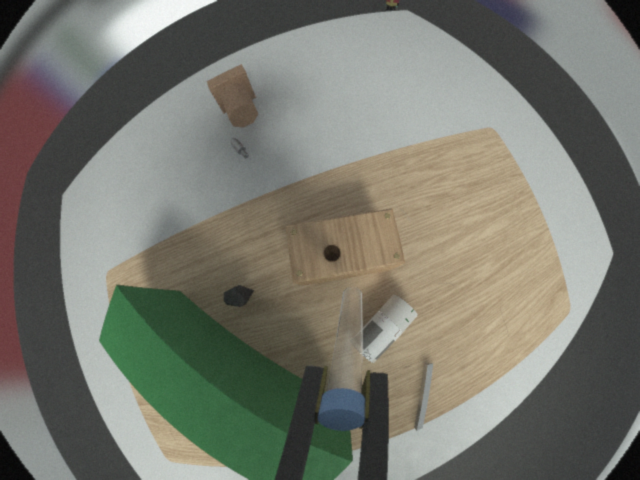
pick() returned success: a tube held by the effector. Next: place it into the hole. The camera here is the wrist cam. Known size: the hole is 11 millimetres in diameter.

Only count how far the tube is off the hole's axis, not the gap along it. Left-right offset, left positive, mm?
-10.9 mm

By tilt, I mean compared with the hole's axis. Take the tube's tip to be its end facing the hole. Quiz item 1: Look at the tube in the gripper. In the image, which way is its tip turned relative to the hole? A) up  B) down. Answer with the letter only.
A

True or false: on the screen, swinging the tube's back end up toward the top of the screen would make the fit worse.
False

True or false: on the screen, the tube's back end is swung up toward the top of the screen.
False

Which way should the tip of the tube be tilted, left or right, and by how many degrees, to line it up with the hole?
Left, 5 degrees

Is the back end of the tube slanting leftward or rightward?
It slants leftward.

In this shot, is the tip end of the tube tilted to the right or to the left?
It's tilted to the right.

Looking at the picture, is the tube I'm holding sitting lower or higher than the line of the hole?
lower

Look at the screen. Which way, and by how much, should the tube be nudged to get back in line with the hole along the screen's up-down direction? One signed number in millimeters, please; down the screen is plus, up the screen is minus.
-26.2 mm
